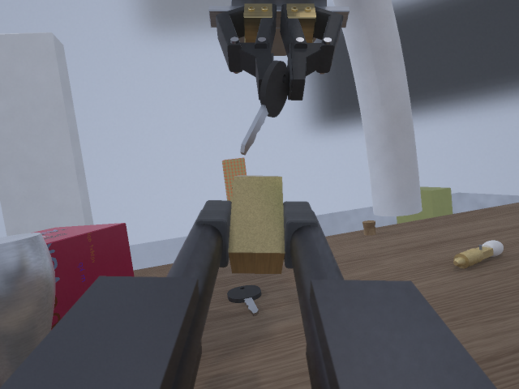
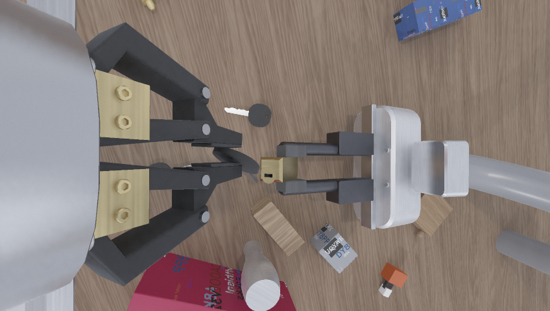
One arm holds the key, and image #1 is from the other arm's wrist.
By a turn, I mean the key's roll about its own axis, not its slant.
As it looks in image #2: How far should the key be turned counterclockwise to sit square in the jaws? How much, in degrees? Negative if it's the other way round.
17
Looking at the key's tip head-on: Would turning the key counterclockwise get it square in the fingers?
no
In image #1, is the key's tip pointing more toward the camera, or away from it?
toward
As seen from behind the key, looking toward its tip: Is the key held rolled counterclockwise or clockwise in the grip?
clockwise
